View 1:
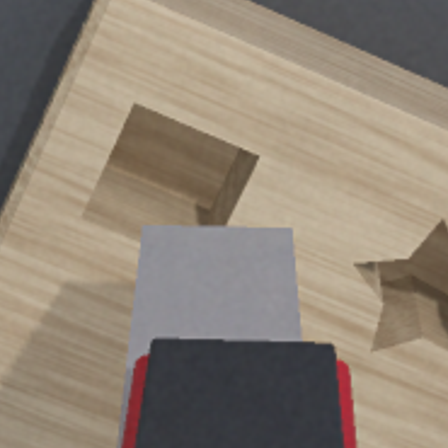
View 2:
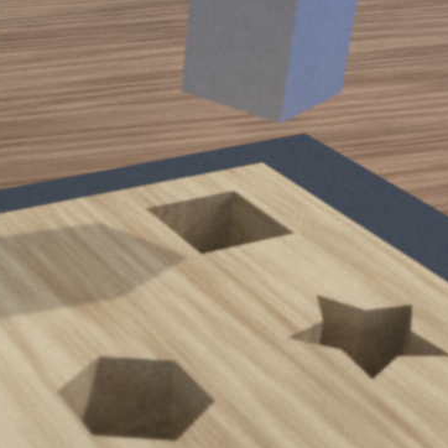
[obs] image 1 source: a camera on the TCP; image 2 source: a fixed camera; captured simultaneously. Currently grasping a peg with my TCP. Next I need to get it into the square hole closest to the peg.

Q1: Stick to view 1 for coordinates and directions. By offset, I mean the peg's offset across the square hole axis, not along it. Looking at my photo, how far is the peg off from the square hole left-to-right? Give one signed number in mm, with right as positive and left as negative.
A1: +7.7 mm
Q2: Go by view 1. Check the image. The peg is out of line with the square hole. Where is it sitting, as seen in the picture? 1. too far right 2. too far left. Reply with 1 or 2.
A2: 1
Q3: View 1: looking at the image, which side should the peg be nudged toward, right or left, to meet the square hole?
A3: left
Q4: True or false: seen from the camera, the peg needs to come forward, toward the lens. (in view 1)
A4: True
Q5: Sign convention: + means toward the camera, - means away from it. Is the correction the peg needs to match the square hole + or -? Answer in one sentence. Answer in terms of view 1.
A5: The correction is +.
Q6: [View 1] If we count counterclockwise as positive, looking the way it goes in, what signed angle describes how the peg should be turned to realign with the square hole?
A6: -23°
